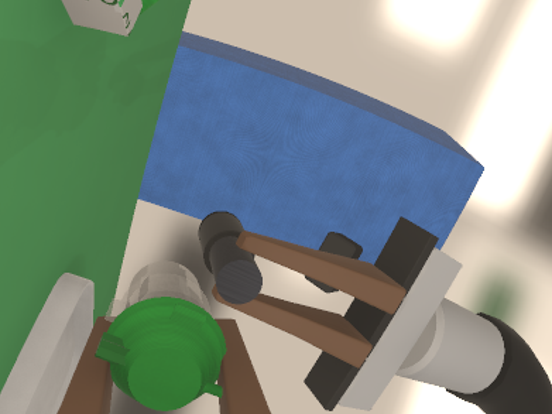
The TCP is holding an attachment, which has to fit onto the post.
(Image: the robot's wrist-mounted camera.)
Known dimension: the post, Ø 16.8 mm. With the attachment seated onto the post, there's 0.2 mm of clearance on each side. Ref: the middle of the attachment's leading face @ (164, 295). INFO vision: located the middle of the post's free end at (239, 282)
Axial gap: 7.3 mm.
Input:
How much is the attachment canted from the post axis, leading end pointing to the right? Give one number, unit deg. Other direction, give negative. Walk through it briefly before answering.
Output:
Leading end at (164, 295)
50 mm back along its center line: (164, 367)
If it were straight, that would be at (162, 370)
The difference has a component of 3.0 px to the right
At about 4.02 px/mm, that's 3.0 / 4.02 = 0.7 mm
Its tail end leans asin(0.7 / 50) = 1° that way, so its leading end points to the left
Final answer: -1

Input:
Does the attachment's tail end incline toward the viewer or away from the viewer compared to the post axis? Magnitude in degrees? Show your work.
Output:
If it were straight, the attachment would be seen about 22° from end-on
It's seen about 21° from end-on
Its tail end leans 22 - 21 = 1° toward the viewer, so its leading end points away from the viewer
Final answer: 1° toward
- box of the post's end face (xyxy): [216, 260, 262, 304]
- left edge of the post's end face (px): (216, 286)
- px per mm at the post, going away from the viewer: 2.6
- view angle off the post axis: 22°
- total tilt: 1°
